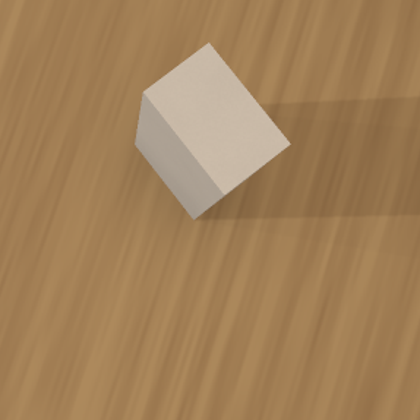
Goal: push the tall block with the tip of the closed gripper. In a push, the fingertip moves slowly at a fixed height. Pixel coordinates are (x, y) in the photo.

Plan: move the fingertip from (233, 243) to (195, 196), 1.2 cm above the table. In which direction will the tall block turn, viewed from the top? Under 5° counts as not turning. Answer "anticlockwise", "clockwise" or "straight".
clockwise
